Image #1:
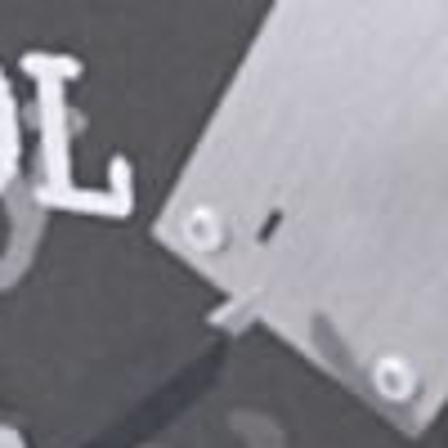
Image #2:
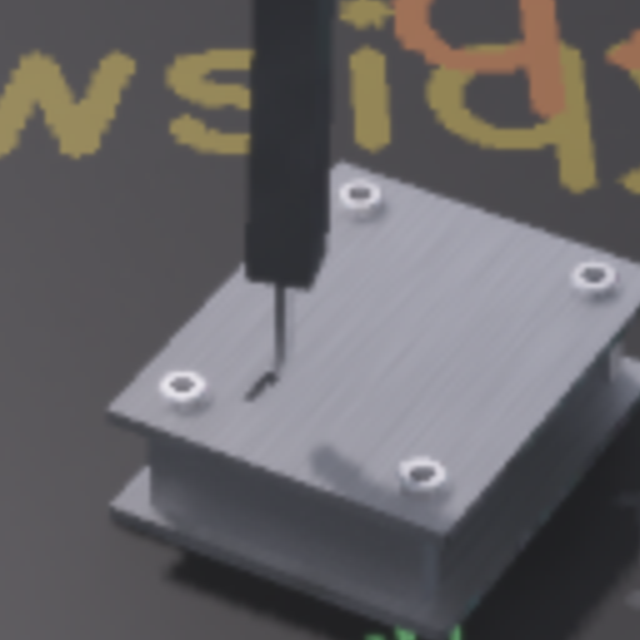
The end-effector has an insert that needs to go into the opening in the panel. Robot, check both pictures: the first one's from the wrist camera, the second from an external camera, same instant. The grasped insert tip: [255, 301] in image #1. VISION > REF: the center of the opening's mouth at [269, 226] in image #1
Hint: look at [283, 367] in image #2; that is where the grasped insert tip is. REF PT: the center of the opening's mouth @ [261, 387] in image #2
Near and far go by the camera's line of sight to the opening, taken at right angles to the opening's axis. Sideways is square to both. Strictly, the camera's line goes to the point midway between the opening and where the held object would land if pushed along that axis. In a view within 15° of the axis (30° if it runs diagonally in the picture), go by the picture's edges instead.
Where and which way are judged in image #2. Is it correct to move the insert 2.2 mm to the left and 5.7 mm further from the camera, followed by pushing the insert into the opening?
No. Twist the insert 15° clockwise, as seen from its back end. Then make that move, and guide it straight in.
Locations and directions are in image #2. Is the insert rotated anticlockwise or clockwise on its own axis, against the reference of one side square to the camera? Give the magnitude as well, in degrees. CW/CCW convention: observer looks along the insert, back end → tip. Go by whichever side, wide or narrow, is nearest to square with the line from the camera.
Unclear from this view: somewhere between 36° clockwise and 7° anticlockwise. A closer look or another angle would help.
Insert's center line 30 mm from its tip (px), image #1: [112, 411]
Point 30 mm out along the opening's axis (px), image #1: [124, 330]
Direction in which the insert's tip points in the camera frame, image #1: [0.59, -0.41, 0.69]
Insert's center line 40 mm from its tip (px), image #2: [292, 38]
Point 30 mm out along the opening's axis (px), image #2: [260, 150]
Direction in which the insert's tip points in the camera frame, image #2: [-0.01, 0.81, 0.59]
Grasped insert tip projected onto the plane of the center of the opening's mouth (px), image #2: [283, 423]
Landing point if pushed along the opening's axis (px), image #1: [287, 277]
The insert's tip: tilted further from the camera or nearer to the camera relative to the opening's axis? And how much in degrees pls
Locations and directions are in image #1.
Further, 2°
